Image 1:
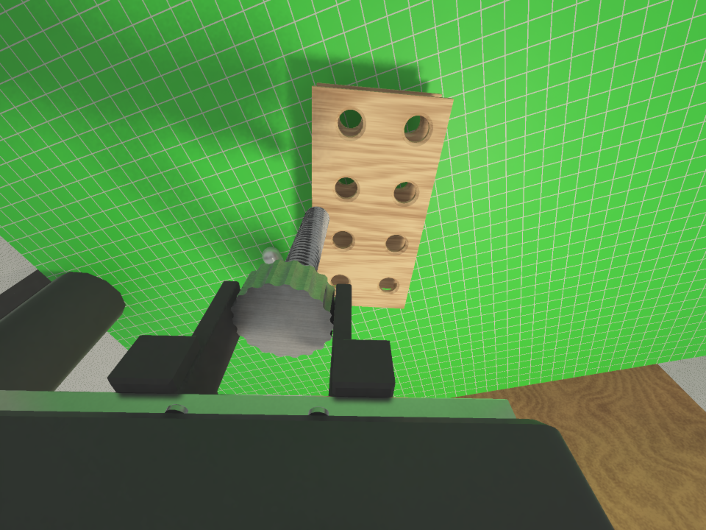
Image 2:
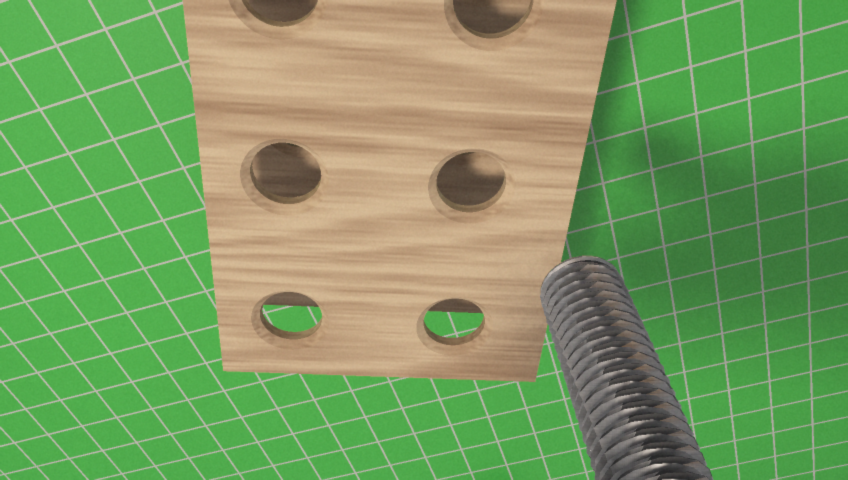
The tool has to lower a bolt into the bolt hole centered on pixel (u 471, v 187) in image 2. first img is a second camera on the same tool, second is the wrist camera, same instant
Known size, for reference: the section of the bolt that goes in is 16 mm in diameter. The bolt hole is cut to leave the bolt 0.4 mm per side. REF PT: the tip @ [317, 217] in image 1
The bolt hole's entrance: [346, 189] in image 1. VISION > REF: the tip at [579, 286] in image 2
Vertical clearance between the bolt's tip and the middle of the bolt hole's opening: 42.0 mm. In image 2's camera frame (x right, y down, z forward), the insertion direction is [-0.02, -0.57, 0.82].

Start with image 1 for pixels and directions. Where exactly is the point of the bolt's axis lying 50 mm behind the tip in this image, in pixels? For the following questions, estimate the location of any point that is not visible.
[302, 261]
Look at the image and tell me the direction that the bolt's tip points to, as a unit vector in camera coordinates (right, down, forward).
[0.04, -0.56, 0.82]
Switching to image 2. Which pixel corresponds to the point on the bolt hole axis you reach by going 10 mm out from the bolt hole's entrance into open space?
[475, 209]
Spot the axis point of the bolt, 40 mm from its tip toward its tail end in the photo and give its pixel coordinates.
[643, 454]
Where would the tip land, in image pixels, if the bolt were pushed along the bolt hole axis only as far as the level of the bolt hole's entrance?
[545, 176]
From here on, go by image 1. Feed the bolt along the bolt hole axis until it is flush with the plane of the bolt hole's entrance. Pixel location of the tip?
[322, 192]
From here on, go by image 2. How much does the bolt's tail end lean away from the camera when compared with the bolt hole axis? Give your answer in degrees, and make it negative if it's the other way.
+1
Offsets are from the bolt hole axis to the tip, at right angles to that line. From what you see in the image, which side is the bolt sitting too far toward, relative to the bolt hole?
The right
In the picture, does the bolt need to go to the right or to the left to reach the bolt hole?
It needs to go to the left.
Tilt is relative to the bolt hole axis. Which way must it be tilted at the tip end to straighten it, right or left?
right
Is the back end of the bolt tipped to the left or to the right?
right
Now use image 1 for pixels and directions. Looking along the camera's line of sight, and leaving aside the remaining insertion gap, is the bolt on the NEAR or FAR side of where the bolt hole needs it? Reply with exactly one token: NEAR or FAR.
FAR
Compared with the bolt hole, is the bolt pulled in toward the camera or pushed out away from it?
Pushed out
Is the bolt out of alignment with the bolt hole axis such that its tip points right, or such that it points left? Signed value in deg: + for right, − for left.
+3
